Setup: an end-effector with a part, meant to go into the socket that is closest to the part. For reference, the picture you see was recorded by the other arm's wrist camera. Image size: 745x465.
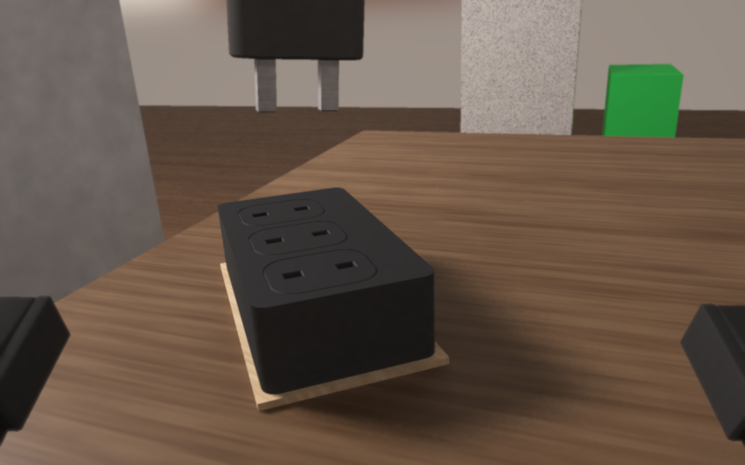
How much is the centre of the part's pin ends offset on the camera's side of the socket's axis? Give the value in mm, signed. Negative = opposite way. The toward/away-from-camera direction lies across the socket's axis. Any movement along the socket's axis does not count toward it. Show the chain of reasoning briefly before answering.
Bottom at [297, 111], socket at [319, 269]
Gap along the axis ≈ 65.1 mm
Pushed straight in, it lands at [313, 280]
Its miss has a component of 10.4 px towards the camera
Scale that way ≈ 1.06 px/mm
Offset = 10.4 / 1.06 = 9.8 mm
Answer: 9.8
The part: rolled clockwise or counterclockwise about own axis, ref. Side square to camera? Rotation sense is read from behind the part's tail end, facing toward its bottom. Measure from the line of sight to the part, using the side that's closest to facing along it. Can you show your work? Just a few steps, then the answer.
Across its bottom, its midline runs from [257, 112] to [336, 110]
Square to the camera, that would run from [256, 110] to [338, 111]
So it's rolled about 15° counterclockwise
Answer: Counterclockwise
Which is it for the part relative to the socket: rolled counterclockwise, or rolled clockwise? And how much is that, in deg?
Counterclockwise, 3°
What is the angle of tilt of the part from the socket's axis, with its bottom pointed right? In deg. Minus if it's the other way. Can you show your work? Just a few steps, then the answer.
Bottom at [297, 111]
30 mm back along its center line: [296, 19]
If it were straight, that would be at [289, 19]
The difference has a component of 7.3 px right
At about 3.06 px/mm, that's 7.3 / 3.06 = 2.4 mm
Its tail end leans asin(2.4 / 30) = 5° that way, so its bottom points left
Answer: -5
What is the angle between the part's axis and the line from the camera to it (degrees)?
83°
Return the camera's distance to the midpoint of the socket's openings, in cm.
23.4 cm
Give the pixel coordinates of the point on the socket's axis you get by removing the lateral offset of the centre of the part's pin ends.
[305, 106]
